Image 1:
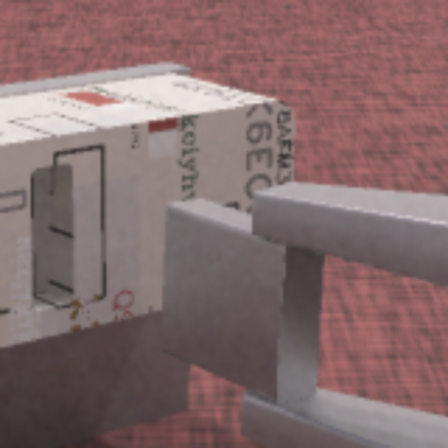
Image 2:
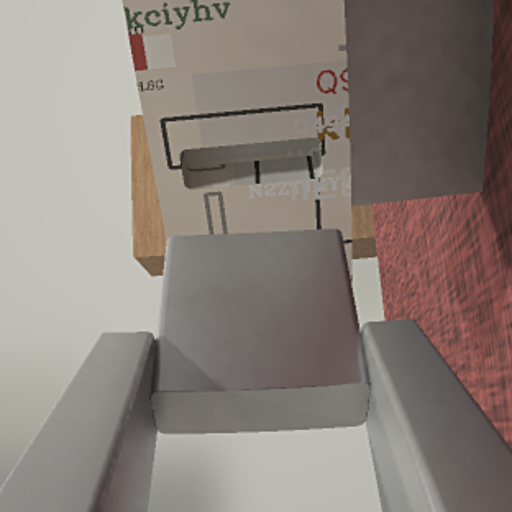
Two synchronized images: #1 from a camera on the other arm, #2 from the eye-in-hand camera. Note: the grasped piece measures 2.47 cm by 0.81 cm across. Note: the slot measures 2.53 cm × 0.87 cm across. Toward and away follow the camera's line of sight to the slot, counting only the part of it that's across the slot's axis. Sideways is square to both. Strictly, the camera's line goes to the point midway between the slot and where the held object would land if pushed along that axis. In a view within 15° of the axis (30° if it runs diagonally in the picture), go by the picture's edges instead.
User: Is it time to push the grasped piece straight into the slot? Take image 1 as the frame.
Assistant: No. Roll the grasped piece 3° anticlockwise, as seen from its tail end. Move the grasped piece 2.0 mm toward the bottom of the picture and 4.1 mm toward the viewer. Then guide it straight in.
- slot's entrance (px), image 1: (52, 237)
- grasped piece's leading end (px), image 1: (183, 275)
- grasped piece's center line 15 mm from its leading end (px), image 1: (242, 298)
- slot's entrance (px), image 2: (251, 164)
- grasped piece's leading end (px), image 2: (255, 254)
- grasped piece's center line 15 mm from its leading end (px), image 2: (258, 329)
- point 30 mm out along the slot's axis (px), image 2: (256, 275)
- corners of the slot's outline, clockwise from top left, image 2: (178, 150), (321, 136), (323, 177), (185, 190)
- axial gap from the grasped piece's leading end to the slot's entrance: 30.7 mm
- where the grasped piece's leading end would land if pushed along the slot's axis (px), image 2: (250, 142)
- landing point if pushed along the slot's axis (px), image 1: (74, 233)
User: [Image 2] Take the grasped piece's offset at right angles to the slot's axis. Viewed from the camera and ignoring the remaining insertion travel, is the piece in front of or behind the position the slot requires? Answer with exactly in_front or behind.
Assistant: in_front
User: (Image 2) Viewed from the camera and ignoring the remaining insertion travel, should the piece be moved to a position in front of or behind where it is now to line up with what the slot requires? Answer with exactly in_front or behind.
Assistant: behind
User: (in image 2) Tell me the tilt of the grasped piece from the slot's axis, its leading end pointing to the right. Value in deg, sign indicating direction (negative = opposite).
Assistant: 0
